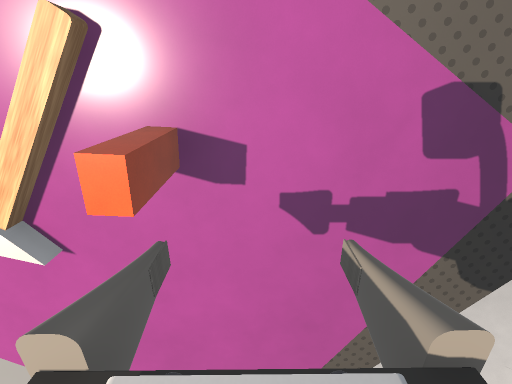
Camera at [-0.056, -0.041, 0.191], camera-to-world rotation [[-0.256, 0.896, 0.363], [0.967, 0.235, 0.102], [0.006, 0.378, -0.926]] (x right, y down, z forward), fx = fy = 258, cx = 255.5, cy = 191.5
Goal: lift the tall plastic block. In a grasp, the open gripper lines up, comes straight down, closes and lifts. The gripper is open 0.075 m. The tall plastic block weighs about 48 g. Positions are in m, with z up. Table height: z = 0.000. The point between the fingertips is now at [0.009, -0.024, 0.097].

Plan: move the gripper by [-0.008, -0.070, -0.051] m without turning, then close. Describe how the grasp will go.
It's held firmly, and lifts cleanly.

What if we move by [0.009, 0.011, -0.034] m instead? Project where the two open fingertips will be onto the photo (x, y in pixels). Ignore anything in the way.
[204, 233] and [334, 232]
